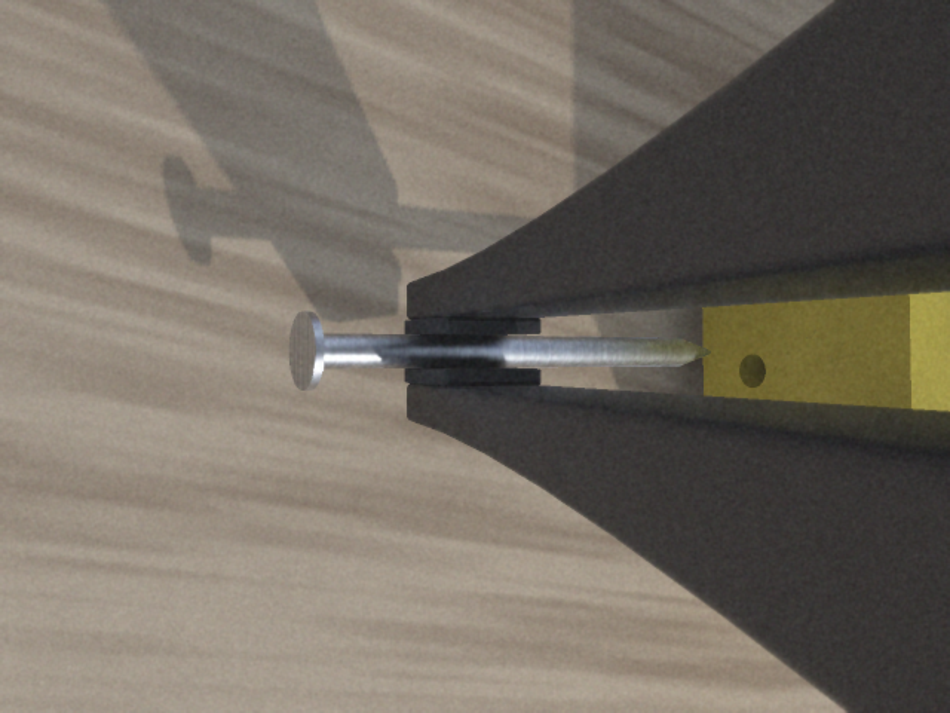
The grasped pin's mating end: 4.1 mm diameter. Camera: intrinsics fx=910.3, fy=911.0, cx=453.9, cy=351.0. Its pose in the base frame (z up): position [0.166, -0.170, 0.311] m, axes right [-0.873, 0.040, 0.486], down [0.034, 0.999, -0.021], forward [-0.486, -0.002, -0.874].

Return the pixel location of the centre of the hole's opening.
(752,370)
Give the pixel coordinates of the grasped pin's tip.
(709,352)
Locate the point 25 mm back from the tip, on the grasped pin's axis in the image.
(572,351)
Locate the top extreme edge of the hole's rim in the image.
(752,353)
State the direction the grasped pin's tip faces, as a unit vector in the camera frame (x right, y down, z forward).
[0.87, 0.00, 0.49]
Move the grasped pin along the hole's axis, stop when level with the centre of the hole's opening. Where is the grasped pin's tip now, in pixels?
(744,352)
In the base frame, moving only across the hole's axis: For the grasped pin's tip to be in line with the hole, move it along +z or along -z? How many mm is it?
1.4 mm +z
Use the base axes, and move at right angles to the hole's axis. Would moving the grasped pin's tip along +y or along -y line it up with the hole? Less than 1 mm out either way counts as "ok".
+y
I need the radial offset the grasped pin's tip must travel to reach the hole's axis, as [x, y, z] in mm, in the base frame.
[0.1, 2.8, 1.4]
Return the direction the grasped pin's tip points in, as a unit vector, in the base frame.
[-1.00, 0.04, 0.00]
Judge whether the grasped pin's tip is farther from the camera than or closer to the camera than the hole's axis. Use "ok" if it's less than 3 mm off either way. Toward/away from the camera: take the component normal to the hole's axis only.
ok
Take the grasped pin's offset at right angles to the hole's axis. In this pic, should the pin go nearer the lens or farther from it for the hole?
Nearer
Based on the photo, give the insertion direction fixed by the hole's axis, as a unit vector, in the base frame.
[-1.00, 0.04, 0.00]
